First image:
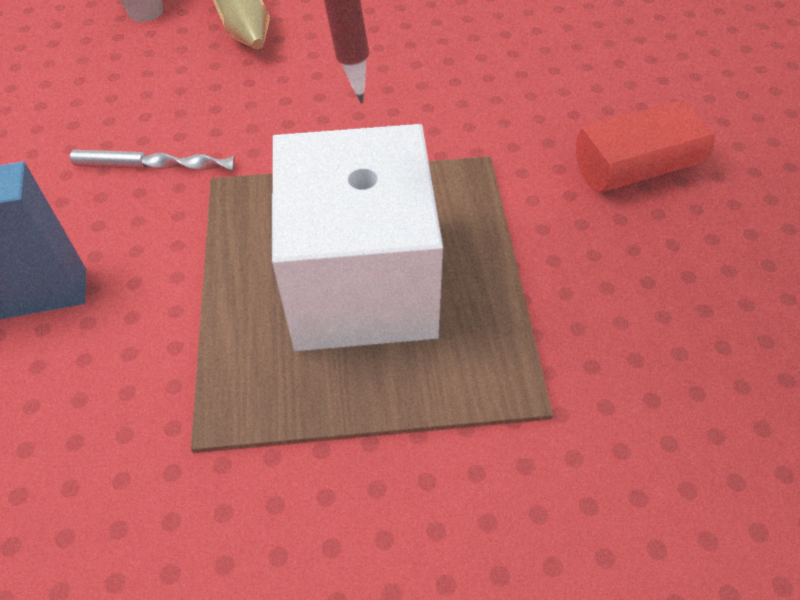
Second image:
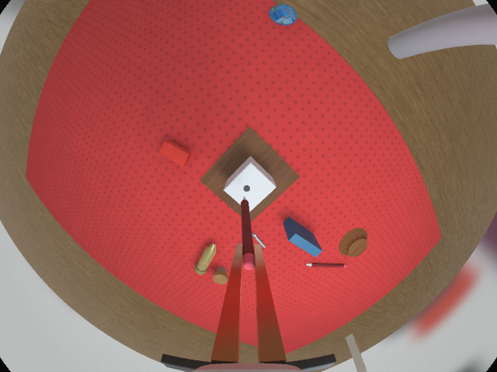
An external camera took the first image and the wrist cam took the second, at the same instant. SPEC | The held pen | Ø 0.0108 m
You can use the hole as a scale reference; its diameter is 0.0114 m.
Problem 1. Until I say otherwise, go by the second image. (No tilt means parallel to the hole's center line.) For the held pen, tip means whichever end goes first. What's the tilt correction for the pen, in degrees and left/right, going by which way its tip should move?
3° right

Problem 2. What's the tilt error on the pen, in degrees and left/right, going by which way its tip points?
3° left

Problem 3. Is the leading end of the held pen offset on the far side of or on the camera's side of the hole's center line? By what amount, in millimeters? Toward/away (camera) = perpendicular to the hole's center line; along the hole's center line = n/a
Far side, 1 mm

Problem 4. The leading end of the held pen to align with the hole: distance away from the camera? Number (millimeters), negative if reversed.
-1

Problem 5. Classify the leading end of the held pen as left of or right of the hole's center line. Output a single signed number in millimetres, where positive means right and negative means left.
-3

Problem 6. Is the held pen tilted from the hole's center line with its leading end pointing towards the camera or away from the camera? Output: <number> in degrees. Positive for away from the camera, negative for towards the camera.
-5

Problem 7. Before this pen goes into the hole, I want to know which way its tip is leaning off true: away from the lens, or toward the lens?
Toward the lens
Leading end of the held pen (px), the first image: (361, 102)
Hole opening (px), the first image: (362, 179)
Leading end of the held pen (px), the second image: (244, 196)
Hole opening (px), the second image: (246, 188)
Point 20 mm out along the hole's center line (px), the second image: (246, 192)
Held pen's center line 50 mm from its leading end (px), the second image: (245, 215)
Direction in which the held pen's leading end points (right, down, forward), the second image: [-0.05, -0.41, 0.91]
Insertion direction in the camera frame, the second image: [0.00, -0.33, 0.95]
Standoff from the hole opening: 33 mm
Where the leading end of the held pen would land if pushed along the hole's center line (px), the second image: (244, 189)
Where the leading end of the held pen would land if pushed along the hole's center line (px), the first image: (366, 173)
